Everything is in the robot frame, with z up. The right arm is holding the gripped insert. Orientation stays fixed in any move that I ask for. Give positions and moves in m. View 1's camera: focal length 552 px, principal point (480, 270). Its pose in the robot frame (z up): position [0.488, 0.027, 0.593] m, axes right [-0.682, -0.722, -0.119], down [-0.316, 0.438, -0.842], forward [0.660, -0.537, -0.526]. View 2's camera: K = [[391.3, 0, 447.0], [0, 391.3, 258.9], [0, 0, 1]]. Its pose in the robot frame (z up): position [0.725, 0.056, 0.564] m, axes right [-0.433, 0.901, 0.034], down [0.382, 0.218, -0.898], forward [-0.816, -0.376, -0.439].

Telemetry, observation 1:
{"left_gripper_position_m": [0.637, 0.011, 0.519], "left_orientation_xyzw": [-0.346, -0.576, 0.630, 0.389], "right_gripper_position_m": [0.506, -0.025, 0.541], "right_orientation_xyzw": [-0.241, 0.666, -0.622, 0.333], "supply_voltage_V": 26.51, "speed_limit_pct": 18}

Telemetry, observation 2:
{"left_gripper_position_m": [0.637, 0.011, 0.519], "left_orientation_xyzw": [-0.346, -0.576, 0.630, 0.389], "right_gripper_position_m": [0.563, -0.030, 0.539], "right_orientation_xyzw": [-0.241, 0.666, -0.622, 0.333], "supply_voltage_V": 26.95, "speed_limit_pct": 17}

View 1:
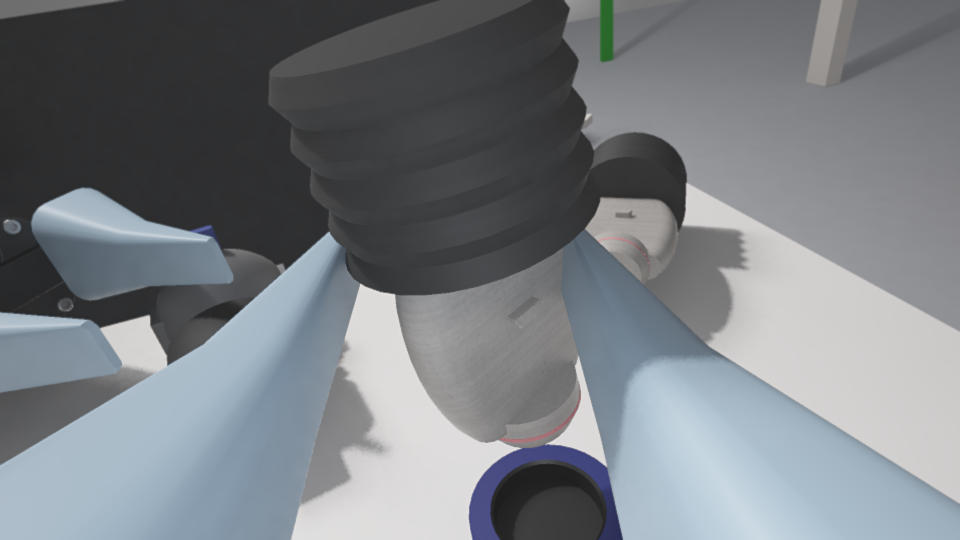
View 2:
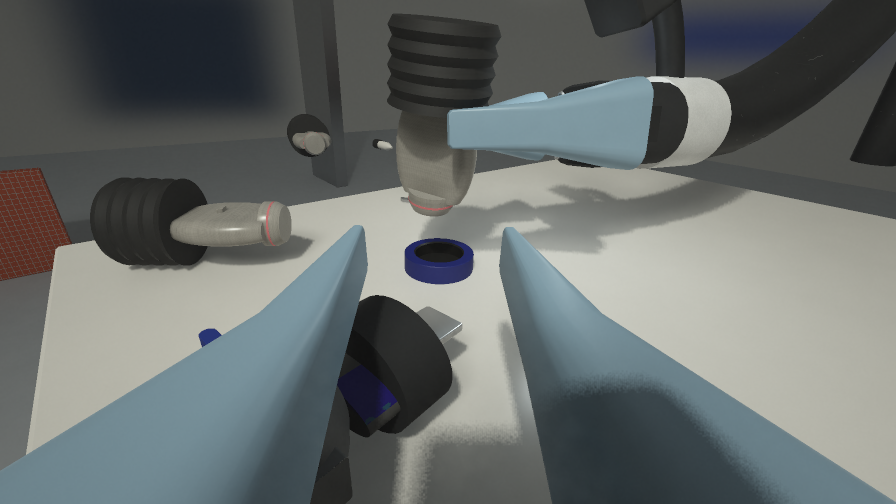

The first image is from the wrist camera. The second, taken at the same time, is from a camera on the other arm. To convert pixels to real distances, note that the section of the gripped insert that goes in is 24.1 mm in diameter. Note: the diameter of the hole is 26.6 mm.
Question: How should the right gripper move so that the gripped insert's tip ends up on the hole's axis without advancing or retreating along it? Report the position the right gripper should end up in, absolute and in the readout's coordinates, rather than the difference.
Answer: [0.558, -0.027, 0.539]
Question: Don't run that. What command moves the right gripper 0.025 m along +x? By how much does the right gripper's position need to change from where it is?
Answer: [0.025, 0.000, 0.000]
